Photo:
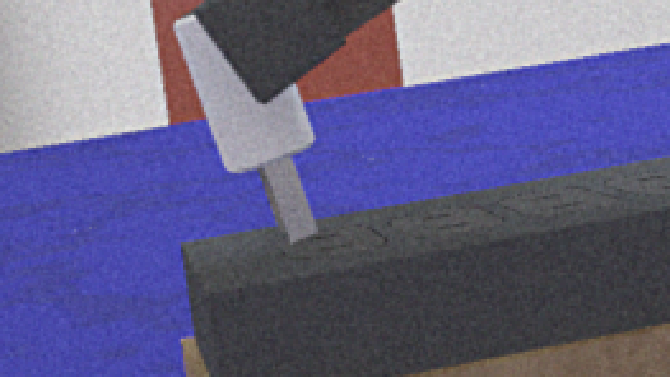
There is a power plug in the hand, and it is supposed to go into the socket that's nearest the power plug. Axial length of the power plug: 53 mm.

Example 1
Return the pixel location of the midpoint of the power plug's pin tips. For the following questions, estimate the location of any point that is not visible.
(299, 234)
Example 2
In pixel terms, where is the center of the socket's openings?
(330, 242)
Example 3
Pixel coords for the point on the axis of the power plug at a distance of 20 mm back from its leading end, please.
(268, 149)
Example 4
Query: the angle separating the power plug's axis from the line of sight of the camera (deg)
78.8
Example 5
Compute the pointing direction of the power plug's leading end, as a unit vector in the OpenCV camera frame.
[0.34, 0.94, 0.05]
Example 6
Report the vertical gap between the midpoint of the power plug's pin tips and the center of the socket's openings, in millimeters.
4
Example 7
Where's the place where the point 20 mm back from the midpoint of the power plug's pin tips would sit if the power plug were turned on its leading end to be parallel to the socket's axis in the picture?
(286, 145)
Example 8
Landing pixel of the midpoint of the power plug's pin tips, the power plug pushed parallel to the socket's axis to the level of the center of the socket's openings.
(301, 250)
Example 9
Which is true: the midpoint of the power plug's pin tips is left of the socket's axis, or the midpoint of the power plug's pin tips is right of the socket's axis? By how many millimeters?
6 mm left
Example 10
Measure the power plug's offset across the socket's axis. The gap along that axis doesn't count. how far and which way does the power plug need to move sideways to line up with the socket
6 mm right
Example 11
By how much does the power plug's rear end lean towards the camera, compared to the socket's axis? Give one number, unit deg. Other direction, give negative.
0.3
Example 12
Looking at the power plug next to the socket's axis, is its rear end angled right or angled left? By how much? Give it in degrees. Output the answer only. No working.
11.6 deg left
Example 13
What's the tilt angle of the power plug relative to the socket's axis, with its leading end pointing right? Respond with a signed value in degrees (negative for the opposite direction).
11.6
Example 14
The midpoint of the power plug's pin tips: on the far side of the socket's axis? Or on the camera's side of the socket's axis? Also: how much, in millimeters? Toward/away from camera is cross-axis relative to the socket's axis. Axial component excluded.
Can't tell exactly from this view: probably between 8 mm to the camera's side and 4 mm to the far side. A closer look or another angle would help.
